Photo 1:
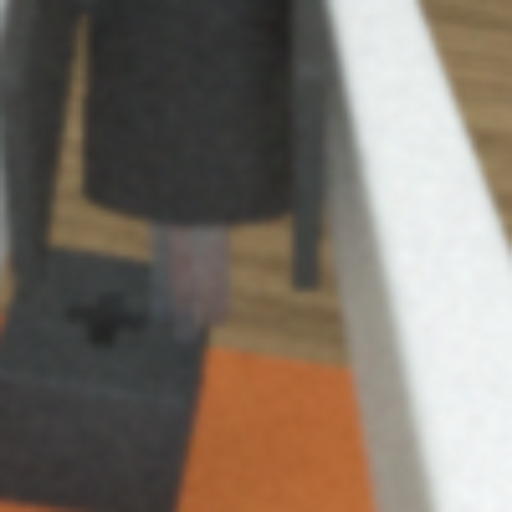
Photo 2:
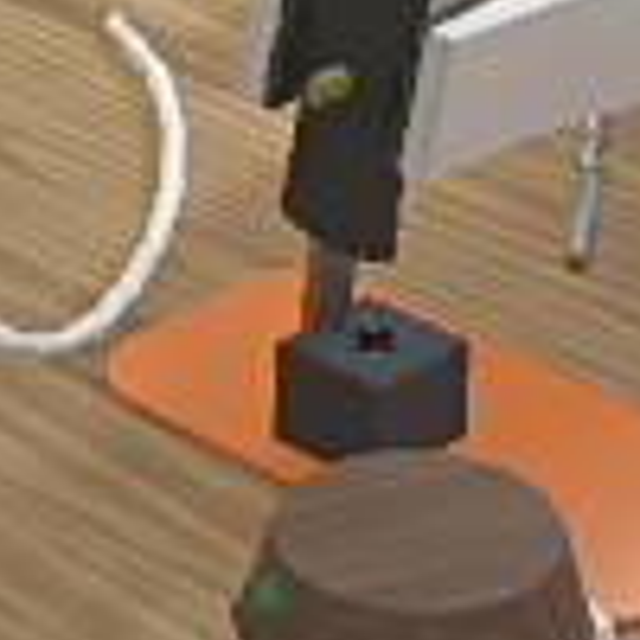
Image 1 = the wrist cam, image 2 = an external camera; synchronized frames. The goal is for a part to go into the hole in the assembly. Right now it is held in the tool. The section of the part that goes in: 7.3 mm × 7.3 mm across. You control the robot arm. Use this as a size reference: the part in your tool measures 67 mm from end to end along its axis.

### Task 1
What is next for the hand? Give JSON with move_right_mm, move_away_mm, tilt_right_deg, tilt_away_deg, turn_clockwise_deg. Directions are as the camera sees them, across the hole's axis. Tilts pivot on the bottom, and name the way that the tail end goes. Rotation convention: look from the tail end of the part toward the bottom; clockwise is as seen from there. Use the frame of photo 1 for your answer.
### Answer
{"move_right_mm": -8.1, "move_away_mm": -0.6, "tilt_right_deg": 6, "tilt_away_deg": 1, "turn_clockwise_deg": -1}
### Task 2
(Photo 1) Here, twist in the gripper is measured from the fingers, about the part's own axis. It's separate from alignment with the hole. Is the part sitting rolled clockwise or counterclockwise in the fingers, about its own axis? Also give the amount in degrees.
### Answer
clockwise, 7.3°
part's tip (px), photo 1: (191, 317)
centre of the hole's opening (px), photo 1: (106, 317)
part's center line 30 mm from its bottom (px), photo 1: (187, 62)
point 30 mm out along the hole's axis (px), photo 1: (132, 59)
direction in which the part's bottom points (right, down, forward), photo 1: [-0.03, 0.89, 0.46]
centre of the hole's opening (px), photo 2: (372, 339)
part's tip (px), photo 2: (323, 320)
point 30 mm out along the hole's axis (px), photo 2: (379, 149)
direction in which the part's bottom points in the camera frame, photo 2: [-0.12, 0.88, 0.45]
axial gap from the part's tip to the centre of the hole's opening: 0.5 mm
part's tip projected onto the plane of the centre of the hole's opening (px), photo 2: (323, 323)
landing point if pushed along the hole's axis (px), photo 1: (190, 320)
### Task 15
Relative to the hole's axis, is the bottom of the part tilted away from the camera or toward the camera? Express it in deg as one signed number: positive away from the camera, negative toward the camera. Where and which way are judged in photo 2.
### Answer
2.4
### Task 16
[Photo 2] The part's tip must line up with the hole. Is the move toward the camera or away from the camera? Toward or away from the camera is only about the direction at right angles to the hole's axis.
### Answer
toward
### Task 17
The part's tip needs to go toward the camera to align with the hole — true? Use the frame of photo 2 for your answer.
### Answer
yes
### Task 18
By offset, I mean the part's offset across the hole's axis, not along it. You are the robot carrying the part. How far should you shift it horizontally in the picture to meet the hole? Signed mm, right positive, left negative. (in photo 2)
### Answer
+7.0 mm
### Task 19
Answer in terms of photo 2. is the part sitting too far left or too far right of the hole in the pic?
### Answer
too far left
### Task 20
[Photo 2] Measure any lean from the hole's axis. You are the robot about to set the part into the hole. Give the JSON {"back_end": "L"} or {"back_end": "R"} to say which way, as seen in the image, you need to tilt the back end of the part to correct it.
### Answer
{"back_end": "L"}
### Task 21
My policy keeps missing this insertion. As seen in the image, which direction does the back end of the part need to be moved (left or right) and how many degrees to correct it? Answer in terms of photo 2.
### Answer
Left, 5.8 degrees
